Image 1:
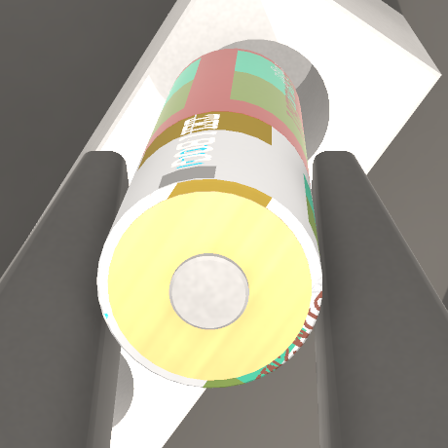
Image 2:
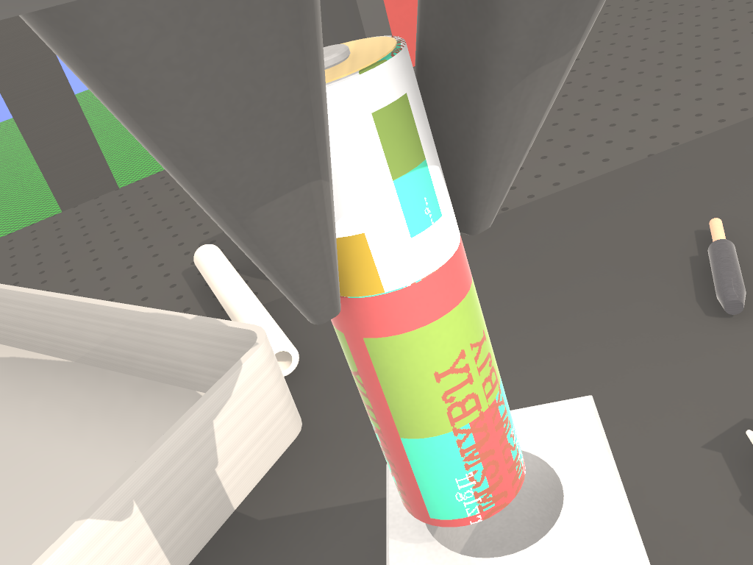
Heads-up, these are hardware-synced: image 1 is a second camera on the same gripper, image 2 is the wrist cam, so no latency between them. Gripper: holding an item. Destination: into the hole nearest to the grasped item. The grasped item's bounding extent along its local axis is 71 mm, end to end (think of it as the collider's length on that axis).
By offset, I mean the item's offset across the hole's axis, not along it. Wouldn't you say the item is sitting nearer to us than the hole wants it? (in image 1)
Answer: Yes

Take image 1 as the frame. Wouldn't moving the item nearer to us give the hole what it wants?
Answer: No

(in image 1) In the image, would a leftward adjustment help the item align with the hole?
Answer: No

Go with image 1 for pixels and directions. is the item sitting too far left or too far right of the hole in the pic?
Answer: too far left

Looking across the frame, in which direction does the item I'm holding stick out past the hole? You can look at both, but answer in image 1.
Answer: To the left.

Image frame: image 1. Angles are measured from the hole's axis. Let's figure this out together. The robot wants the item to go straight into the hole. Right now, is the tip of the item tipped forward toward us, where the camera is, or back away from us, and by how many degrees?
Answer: Back away from us, 3 degrees.
